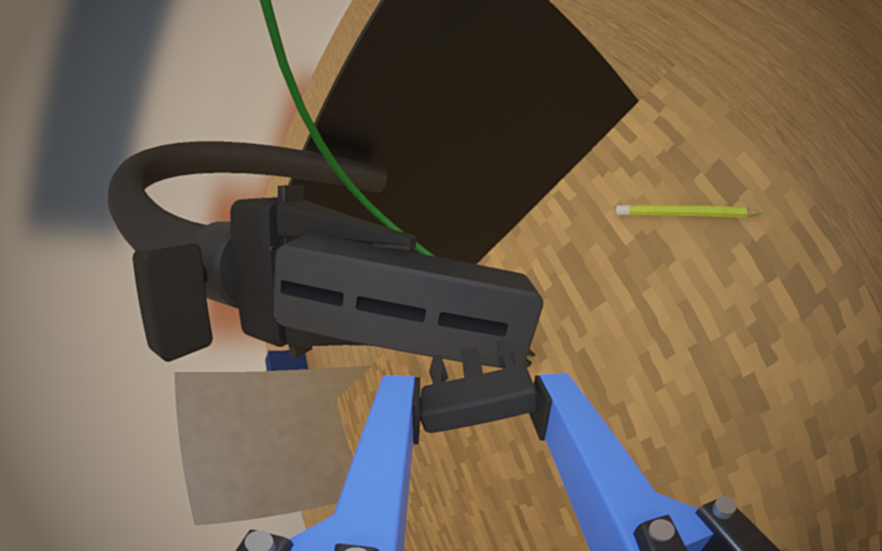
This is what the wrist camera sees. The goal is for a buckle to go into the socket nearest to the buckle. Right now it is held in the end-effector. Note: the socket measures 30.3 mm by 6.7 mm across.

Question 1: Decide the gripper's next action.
Turn the buckle 25° clockwise, as seen from its rear end. Shift the buckle 2.6 mm right and 1.1 mm to the far side. Then slide it straight in.

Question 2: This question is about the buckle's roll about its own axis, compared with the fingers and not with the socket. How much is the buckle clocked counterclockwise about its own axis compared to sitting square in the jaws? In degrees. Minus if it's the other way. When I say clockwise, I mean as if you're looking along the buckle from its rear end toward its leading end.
15
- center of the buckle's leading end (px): [470, 354]
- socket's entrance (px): [473, 324]
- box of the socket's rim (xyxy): [437, 311, 508, 337]
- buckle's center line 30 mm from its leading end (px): [478, 407]
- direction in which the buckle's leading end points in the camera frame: [0.00, -0.30, 0.95]
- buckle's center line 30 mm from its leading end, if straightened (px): [476, 406]
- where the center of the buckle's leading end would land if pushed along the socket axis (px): [466, 323]
